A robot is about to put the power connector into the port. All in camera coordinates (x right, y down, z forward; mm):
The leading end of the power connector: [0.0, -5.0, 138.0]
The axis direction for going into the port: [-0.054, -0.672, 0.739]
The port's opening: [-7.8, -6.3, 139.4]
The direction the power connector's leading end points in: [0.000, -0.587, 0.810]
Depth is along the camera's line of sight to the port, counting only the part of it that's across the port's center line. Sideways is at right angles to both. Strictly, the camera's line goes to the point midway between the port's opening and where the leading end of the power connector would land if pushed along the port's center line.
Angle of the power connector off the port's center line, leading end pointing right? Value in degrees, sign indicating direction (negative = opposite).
3
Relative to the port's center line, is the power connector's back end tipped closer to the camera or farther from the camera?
Closer
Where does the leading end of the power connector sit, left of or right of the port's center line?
Right
